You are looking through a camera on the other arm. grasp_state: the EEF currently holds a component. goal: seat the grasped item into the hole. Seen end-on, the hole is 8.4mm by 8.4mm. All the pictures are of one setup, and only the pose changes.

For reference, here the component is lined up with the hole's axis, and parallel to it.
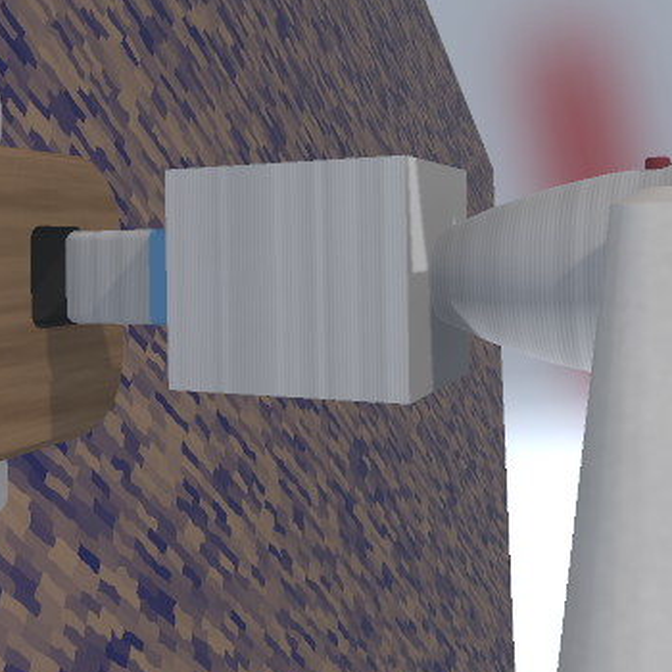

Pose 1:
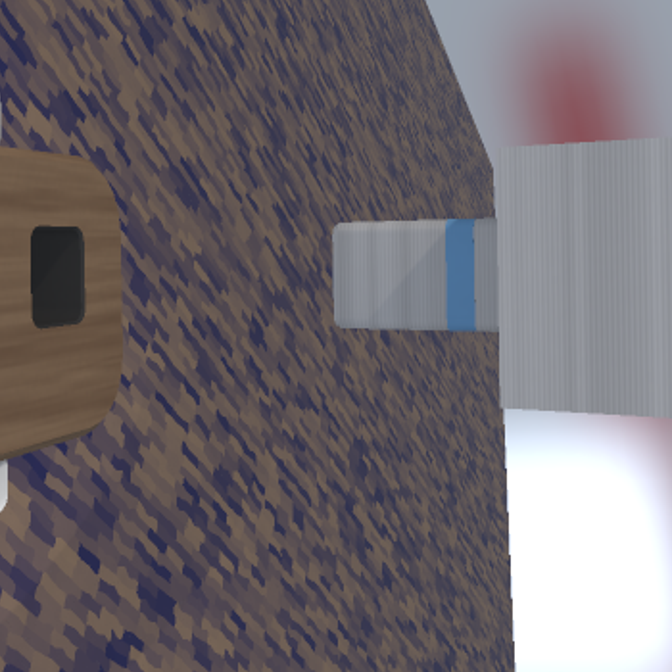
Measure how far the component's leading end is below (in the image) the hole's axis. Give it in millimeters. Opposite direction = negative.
-0.1
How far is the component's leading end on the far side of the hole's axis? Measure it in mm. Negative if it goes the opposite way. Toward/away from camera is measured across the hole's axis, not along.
-0.1
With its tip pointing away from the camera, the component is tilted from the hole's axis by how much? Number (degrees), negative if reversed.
0
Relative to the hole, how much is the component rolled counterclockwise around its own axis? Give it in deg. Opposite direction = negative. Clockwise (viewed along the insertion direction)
0
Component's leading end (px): (348, 274)
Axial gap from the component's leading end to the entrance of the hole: 26.2 mm

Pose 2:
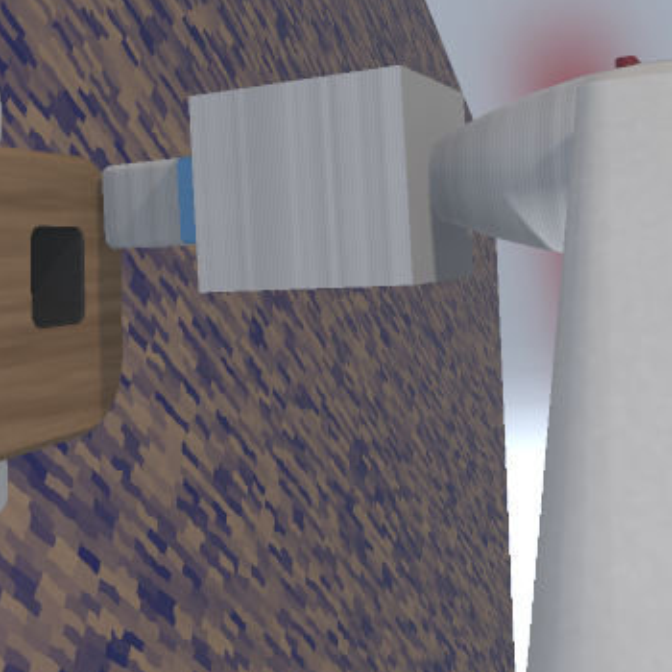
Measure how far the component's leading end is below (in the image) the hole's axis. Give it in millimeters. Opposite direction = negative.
-6.2
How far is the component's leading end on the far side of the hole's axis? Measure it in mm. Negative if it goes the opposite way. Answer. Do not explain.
+10.2
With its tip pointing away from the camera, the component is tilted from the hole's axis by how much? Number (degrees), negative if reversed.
+2
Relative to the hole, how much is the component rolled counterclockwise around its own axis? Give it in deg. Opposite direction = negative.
0
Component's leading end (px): (123, 208)
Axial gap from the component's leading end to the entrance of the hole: 1.2 mm

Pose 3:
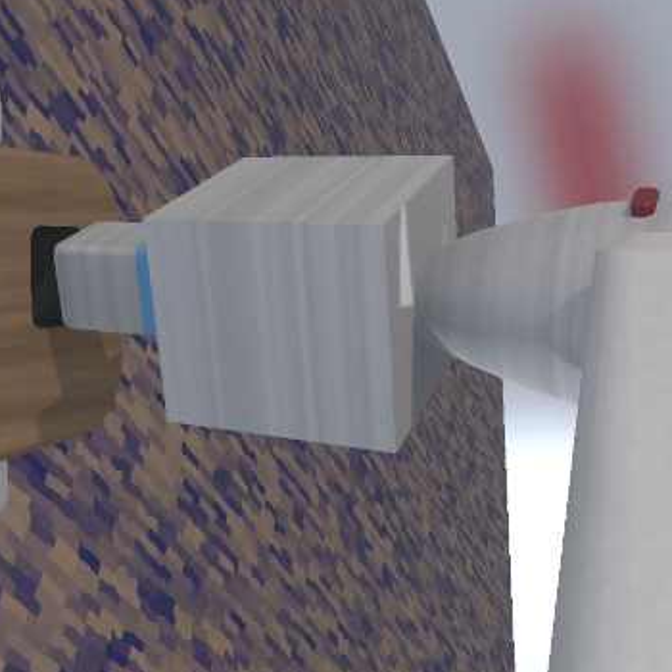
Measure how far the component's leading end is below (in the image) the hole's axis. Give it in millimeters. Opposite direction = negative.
-0.2
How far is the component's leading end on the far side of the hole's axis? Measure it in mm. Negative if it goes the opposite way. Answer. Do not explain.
+0.2
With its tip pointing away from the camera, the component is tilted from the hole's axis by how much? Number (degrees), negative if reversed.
+1
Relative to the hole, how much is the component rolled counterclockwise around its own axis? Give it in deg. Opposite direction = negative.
+17
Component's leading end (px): (80, 273)
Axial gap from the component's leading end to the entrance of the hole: 2.2 mm

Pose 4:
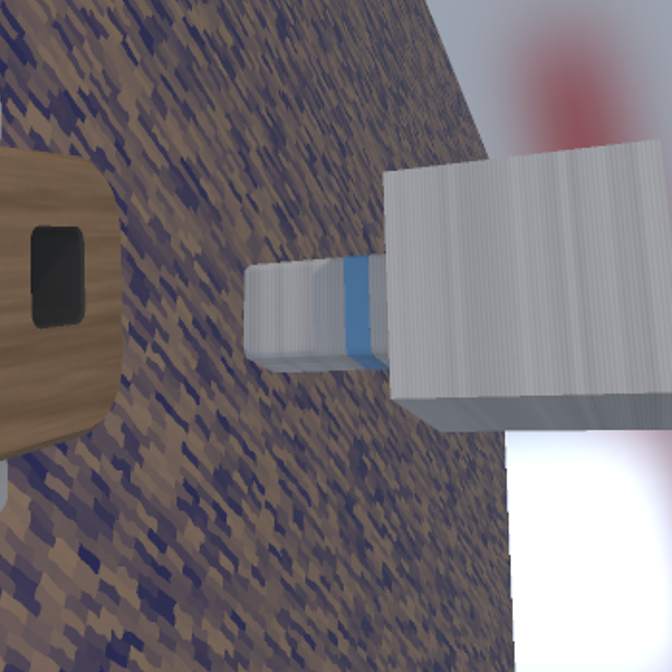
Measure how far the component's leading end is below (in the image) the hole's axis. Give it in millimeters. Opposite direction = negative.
+3.6
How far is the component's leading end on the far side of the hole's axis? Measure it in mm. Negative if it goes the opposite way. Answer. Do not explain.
+2.8
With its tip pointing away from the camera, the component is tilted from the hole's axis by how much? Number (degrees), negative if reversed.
-4
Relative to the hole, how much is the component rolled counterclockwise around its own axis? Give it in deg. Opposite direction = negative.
-16
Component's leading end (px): (259, 320)
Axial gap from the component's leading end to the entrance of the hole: 17.8 mm

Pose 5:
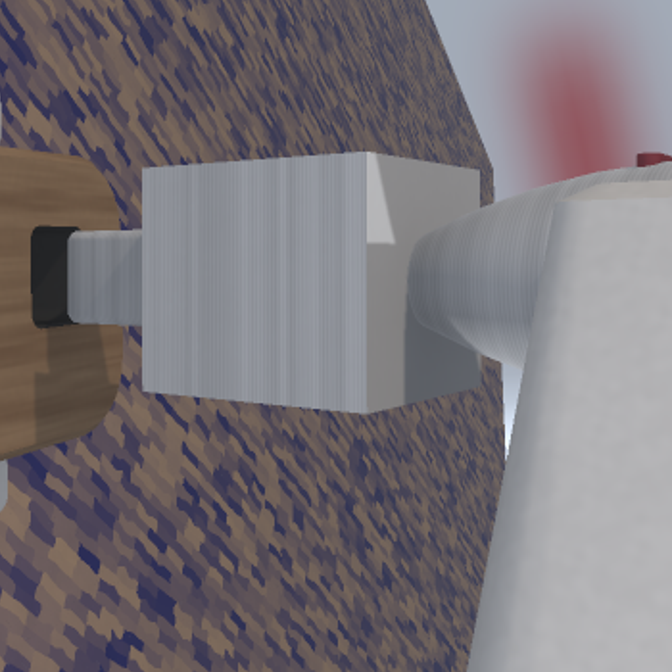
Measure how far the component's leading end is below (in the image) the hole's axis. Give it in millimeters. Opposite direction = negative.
0.0
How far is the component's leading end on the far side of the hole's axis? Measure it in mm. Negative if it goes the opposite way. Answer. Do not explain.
0.0
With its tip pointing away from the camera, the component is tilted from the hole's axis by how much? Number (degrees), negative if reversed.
+10
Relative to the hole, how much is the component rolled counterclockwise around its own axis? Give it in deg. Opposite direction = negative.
-1
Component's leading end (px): (96, 276)
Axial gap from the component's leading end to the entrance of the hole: 3.9 mm

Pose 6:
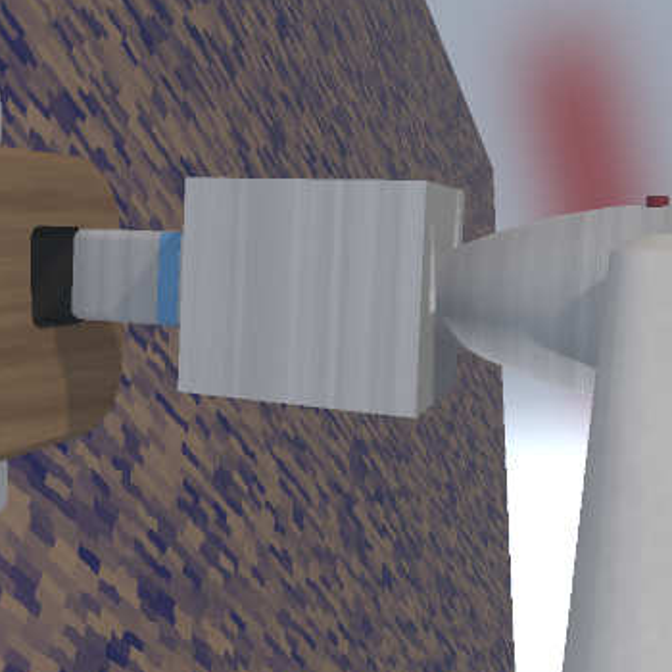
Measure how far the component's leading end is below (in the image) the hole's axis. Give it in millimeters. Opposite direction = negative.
-0.3
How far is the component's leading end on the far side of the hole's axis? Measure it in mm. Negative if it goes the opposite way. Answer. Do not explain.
+1.6
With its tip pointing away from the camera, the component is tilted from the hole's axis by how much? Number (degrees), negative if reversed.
-4
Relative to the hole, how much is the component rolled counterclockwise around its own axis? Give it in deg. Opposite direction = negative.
0
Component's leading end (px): (92, 272)
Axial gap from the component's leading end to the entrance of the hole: 2.5 mm

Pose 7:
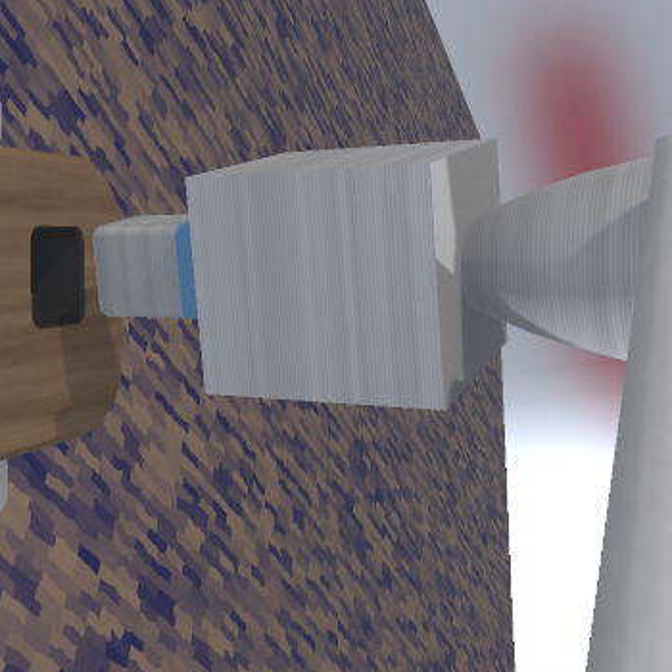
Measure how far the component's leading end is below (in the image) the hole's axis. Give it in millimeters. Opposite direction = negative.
-1.0
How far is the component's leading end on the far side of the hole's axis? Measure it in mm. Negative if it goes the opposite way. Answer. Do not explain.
+1.3
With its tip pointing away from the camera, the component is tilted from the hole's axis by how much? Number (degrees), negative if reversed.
+2
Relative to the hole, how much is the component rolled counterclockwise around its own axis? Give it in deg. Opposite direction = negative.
+9
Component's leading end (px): (118, 265)
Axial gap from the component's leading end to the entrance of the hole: 5.4 mm
